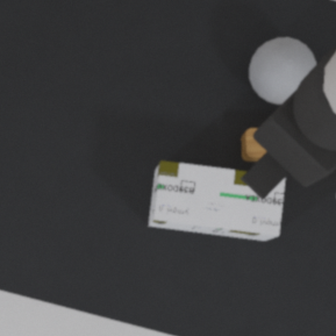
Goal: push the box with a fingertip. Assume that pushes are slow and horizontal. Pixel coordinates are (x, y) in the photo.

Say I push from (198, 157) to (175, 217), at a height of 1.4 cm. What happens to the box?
It slides, and turns counterclockwise by about 40° (seen from above).

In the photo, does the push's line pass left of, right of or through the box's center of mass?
Left of it

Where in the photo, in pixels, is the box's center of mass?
(214, 202)
